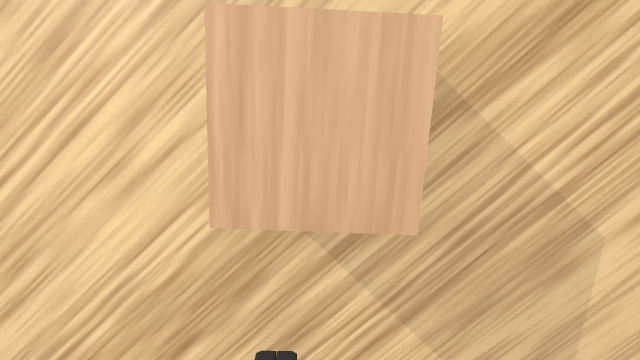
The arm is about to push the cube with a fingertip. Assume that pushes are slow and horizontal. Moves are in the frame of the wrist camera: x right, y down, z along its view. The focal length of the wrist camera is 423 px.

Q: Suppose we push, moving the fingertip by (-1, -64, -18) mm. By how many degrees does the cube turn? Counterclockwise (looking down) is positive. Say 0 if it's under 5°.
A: -24
